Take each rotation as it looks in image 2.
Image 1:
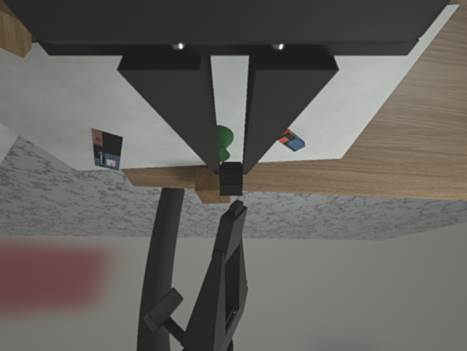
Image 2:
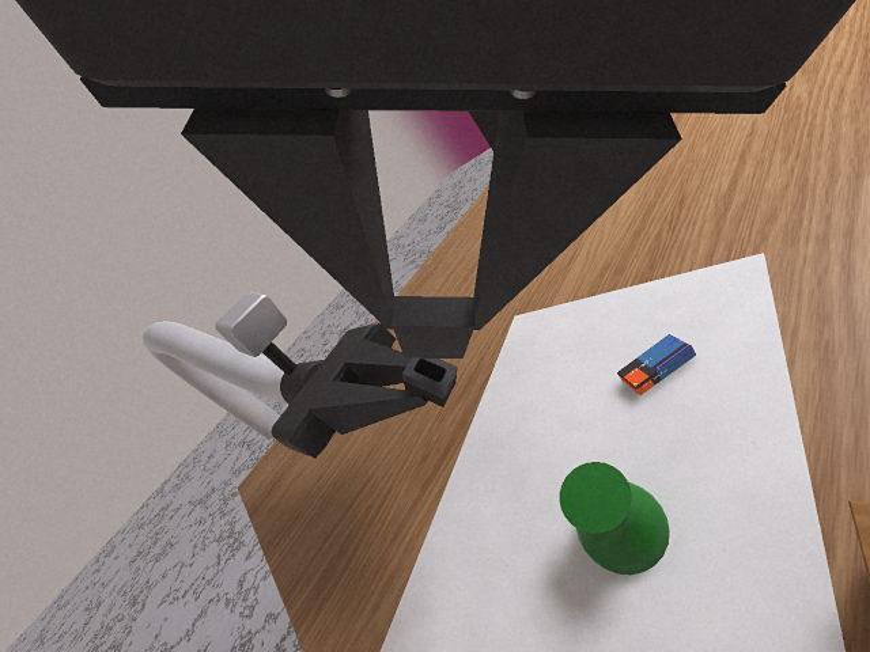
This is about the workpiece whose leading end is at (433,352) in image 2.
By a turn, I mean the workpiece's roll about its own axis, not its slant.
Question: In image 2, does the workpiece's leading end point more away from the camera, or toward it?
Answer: Away
